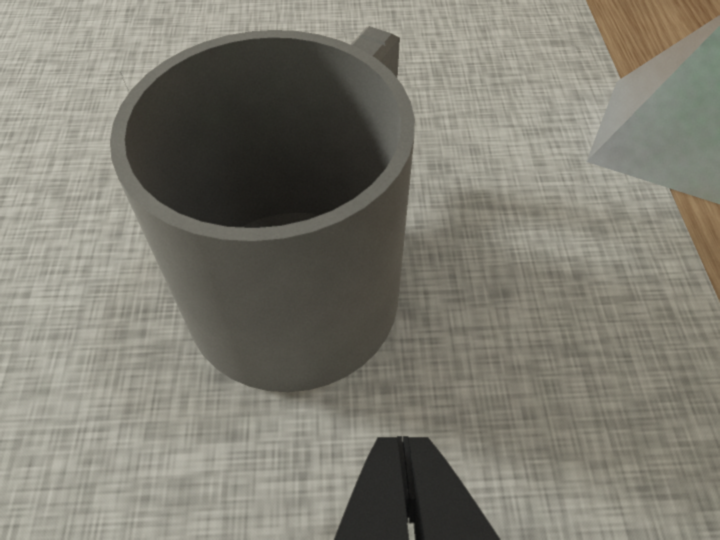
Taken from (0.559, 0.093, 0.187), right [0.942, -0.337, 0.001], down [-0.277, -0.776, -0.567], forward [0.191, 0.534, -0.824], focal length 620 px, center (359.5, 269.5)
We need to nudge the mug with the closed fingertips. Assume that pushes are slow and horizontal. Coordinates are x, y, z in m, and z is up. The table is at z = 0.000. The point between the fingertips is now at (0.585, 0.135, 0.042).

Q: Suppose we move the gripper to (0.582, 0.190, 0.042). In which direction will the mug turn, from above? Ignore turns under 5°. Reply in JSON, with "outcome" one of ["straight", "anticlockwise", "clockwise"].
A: {"outcome": "straight"}

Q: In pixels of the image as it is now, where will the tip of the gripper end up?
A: (320, 271)

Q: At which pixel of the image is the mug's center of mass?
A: (293, 221)
